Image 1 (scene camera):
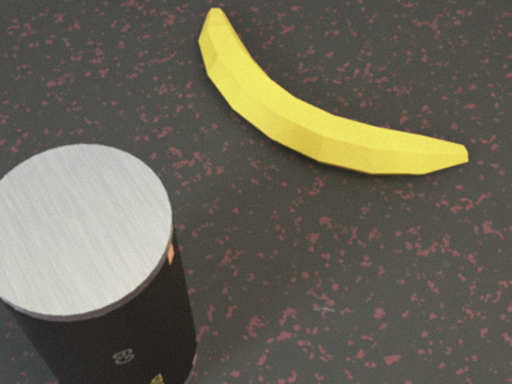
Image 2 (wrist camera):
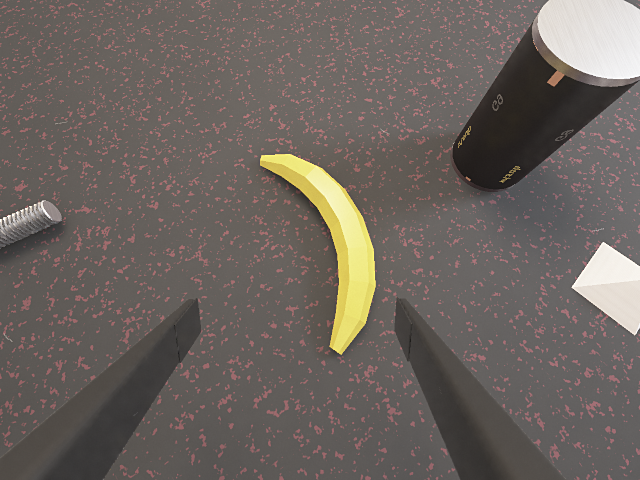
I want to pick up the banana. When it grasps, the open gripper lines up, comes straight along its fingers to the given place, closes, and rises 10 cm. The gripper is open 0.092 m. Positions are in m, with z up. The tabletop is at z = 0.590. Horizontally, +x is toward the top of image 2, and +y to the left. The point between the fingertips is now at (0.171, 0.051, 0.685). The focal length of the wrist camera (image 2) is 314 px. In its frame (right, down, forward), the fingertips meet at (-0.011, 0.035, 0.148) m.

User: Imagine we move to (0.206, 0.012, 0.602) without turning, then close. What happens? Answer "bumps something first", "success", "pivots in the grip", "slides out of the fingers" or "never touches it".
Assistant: success
